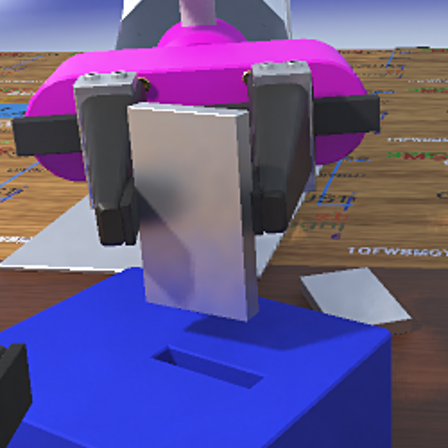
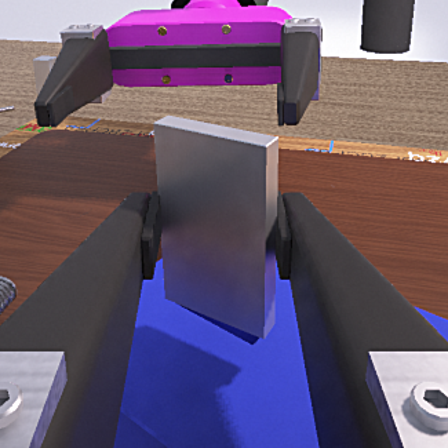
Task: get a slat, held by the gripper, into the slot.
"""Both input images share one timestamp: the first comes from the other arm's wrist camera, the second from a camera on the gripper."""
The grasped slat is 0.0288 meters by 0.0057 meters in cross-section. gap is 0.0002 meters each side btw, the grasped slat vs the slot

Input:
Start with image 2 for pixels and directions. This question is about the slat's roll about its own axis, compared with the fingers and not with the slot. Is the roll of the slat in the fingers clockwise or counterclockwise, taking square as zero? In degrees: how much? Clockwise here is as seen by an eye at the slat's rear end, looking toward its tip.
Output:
Clockwise, 31 degrees
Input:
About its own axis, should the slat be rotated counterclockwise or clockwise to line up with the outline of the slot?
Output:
Clockwise
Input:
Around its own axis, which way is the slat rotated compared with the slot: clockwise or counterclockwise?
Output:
Counterclockwise
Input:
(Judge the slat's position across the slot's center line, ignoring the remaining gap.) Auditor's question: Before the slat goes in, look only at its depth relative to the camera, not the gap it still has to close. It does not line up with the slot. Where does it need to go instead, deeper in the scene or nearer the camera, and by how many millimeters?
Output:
Deeper in the scene, 11 mm
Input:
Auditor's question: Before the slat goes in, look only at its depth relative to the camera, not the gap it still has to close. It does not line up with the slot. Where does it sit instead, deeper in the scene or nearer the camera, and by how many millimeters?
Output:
Nearer the camera, 11 mm
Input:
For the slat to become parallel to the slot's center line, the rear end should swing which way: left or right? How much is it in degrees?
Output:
Right, 1 degree
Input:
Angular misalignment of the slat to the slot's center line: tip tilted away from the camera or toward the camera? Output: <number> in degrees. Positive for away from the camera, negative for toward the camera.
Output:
1
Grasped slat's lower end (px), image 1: [201, 307]
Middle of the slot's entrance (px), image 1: [207, 365]
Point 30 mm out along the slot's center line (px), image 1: [196, 248]
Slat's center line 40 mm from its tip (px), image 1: [189, 148]
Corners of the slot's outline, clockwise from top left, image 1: [152, 356], [168, 346], [264, 375], [249, 387]
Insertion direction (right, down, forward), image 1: [0.04, 0.94, 0.35]
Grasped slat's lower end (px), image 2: [217, 311]
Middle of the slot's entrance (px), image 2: [215, 314]
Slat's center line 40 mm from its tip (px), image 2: [214, 167]
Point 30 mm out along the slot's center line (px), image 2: [214, 219]
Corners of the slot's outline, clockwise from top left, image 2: [169, 298], [183, 288], [265, 330], [252, 343]
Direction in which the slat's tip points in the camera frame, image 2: [0.02, 0.94, 0.34]
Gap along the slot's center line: 10 mm
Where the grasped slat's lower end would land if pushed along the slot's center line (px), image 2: [218, 343]
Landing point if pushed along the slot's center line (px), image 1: [204, 343]
